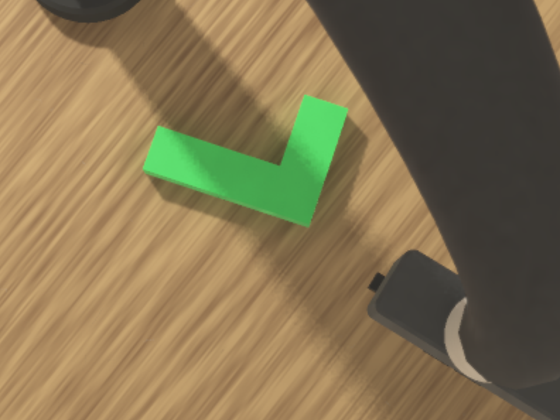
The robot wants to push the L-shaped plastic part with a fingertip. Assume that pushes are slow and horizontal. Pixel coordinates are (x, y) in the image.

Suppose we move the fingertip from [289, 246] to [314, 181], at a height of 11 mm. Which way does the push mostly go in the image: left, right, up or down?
up

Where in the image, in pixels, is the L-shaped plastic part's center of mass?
[258, 165]

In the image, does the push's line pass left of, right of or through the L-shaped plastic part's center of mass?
Right of it

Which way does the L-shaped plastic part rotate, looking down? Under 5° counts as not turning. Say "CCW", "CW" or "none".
CCW
